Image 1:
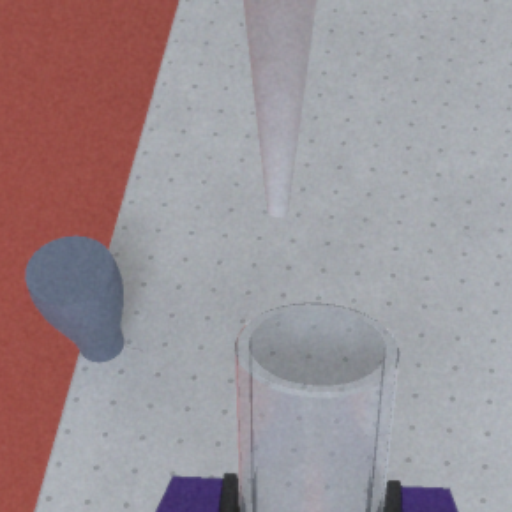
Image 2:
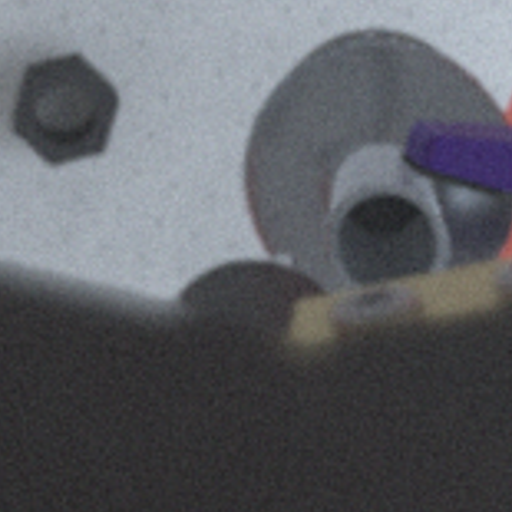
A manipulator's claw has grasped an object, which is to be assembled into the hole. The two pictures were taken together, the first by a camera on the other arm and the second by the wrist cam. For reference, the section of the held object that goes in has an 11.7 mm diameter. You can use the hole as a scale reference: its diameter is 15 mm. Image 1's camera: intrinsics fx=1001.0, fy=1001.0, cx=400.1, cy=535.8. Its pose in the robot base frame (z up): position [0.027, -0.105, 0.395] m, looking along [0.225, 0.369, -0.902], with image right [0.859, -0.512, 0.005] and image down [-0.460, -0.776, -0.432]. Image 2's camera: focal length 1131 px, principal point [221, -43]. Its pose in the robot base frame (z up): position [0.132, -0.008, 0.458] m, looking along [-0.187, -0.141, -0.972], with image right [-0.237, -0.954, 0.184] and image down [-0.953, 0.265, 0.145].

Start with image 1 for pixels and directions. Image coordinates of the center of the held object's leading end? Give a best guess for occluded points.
[277, 212]

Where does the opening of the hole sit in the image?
[318, 345]

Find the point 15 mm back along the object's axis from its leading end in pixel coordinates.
[279, 76]

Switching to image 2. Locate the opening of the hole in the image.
[386, 243]

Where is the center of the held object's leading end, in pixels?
[282, 262]

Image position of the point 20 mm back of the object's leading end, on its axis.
[272, 298]

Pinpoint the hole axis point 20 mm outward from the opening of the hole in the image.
[389, 276]

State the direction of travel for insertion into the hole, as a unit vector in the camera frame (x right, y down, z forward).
[0.12, 0.03, 0.99]

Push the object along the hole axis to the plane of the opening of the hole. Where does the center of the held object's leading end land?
[286, 249]

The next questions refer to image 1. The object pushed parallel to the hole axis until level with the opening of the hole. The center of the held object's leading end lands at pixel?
[277, 276]

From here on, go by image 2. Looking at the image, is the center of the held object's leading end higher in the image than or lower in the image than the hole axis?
lower

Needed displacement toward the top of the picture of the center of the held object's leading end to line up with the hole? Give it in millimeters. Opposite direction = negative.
1.2

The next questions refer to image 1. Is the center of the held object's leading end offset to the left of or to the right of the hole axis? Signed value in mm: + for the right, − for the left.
-4.8

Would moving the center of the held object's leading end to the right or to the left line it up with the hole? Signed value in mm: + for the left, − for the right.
-4.8
